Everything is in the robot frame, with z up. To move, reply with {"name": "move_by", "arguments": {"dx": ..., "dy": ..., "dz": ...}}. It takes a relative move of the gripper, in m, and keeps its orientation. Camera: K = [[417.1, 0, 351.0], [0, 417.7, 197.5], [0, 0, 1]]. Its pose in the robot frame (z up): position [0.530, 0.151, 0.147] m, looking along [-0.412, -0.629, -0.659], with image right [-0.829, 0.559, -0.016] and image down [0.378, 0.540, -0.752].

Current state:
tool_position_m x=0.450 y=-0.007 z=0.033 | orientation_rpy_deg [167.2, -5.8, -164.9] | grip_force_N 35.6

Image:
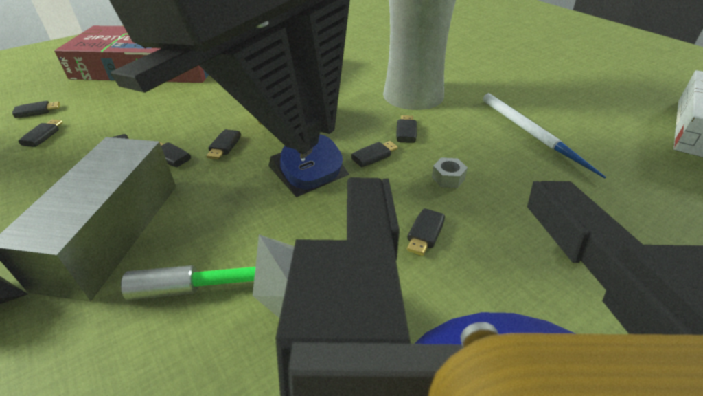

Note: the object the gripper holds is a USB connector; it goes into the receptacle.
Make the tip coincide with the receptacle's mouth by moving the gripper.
{"name": "move_by", "arguments": {"dx": 0.000, "dy": -0.001, "dz": -0.008}}

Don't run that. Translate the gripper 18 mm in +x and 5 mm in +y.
{"name": "move_by", "arguments": {"dx": 0.018, "dy": 0.005, "dz": 0.000}}
